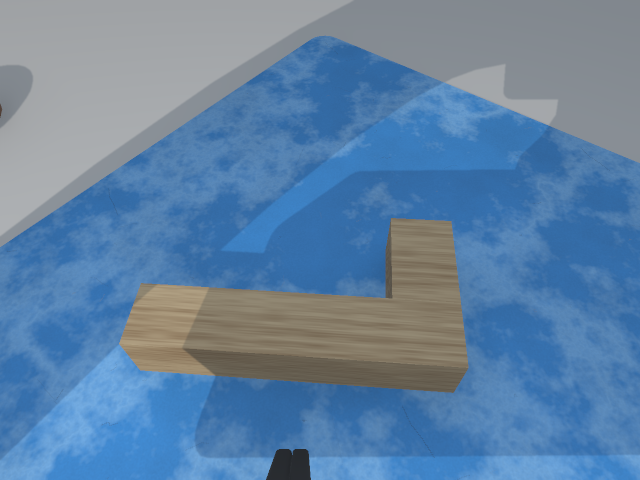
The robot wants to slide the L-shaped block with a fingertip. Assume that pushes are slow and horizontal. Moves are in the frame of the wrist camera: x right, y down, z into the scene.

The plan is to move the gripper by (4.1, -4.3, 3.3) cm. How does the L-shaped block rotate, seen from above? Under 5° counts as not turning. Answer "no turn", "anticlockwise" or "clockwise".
anticlockwise
